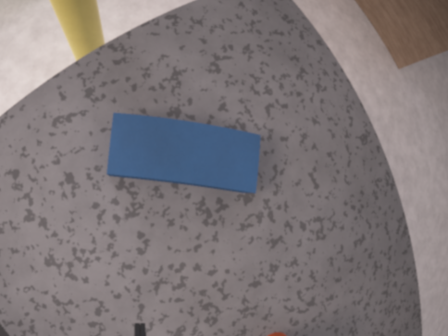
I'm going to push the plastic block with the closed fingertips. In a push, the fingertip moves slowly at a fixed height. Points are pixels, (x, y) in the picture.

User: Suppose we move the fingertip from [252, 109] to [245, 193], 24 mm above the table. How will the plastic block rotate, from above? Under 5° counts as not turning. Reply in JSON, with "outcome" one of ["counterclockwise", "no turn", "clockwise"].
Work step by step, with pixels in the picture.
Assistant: In the picture, it goes mostly down.
The center of mass is at [184, 153].
The push's line passes right of the center of mass.
Pushing down, right of the center of mass, turns it clockwise.
Answer: {"outcome": "clockwise"}
